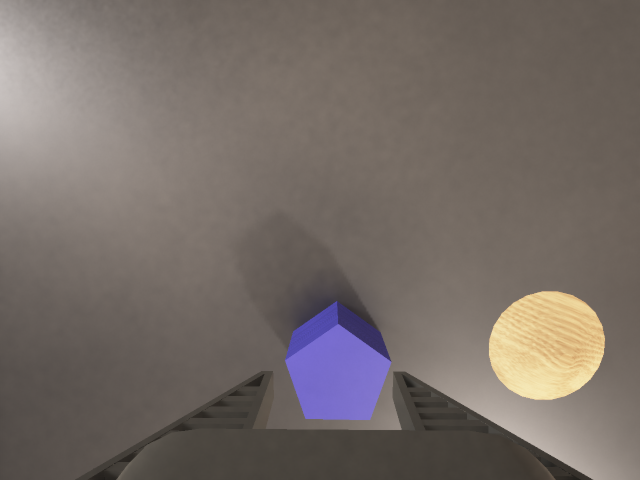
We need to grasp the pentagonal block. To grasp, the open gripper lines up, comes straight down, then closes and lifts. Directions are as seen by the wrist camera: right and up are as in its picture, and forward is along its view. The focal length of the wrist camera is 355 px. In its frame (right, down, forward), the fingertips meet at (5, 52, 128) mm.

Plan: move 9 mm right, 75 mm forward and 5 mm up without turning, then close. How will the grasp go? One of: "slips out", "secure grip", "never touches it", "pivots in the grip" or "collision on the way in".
slips out

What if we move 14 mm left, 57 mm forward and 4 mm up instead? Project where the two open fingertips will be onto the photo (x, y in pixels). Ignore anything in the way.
(261, 333) and (343, 333)

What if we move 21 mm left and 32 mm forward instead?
(237, 355) and (332, 355)

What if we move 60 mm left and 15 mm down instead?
(107, 426) and (225, 427)
